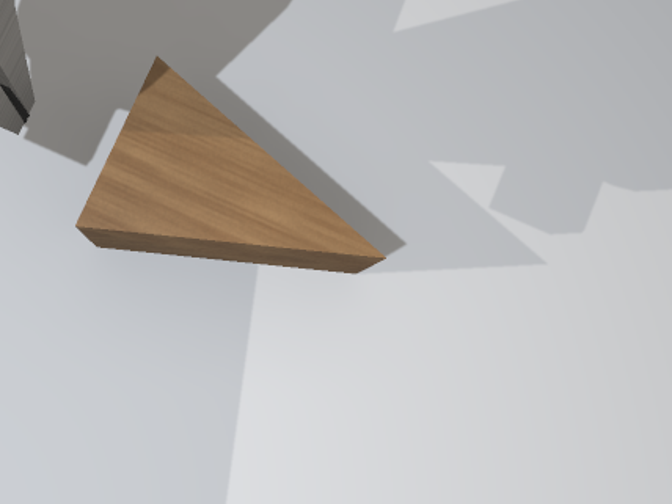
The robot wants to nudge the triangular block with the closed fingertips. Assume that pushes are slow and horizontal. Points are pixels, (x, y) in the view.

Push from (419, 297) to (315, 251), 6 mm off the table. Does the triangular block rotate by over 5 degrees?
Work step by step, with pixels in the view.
In the view, it goes mostly left.
The center of mass is at (205, 194). Projected to the push's height, it's at (205, 202).
The push's line passes through the center of mass.
Pushing left, through the center of mass, slides it with almost no turn.
Answer: No
